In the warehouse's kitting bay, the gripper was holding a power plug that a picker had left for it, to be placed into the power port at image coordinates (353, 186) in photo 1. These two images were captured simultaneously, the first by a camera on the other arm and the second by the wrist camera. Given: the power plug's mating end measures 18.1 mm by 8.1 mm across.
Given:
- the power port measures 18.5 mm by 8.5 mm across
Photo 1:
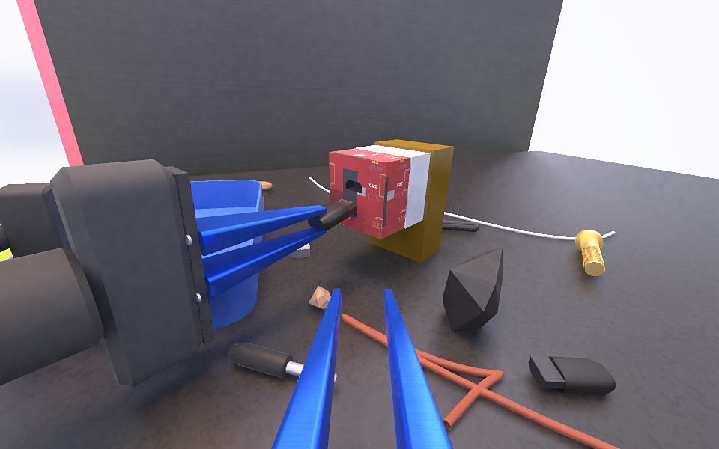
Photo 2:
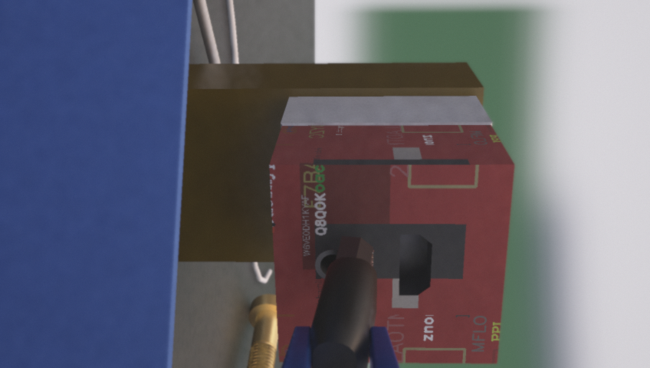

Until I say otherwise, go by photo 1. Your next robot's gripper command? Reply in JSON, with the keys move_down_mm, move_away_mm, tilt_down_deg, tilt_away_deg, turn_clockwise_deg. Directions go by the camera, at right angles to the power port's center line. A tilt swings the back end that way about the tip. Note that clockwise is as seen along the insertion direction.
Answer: {"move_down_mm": -13.2, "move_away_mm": -8.3, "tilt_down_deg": -9, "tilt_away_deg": 2, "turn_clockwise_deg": -1}
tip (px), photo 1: [347, 204]
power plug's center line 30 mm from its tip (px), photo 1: [324, 218]
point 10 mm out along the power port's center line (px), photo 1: [345, 188]
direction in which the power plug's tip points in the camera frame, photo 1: [0.58, -0.40, 0.71]
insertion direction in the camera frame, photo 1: [0.66, -0.26, 0.71]
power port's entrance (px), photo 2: [415, 265]
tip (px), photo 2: [357, 266]
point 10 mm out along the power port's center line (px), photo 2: [418, 284]
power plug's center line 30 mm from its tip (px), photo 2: [341, 342]
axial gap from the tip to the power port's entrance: 4.4 mm
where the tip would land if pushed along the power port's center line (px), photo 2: [357, 258]
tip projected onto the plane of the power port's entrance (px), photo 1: [351, 203]
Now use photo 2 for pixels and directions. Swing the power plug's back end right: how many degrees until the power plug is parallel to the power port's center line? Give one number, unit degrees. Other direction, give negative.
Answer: 7.7
